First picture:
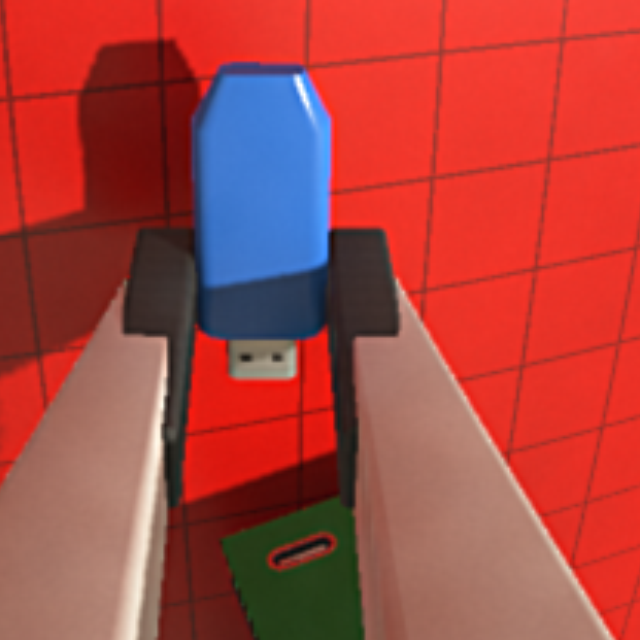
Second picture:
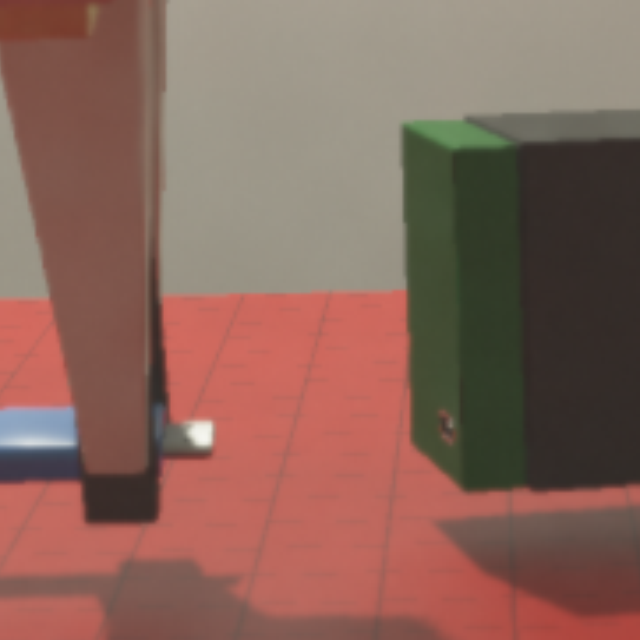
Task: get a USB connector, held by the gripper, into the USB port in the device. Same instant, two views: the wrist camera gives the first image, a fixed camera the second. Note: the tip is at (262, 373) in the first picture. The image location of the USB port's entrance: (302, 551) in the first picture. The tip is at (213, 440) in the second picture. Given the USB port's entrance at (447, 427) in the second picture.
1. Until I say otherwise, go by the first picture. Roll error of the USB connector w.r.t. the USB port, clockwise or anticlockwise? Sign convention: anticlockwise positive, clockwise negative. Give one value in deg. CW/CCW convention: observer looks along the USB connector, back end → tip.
-17
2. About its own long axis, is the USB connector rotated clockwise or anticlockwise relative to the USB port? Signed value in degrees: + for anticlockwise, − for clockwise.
-17
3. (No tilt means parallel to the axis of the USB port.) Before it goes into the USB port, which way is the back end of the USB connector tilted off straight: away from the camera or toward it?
The back end is tilted 2° away from the camera.
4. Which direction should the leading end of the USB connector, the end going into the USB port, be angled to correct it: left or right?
right
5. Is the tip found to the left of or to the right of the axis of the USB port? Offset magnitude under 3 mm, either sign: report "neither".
neither
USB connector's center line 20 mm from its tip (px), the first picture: (261, 228)
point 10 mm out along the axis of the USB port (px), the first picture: (287, 504)
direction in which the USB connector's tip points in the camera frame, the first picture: [-0.02, 0.93, 0.36]
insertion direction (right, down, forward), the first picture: [0.18, 0.89, 0.42]
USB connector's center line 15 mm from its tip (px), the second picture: (105, 443)
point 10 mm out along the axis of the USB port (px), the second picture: (377, 431)
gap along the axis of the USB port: 33.0 mm
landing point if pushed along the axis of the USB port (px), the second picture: (445, 425)
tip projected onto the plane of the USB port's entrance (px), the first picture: (312, 547)
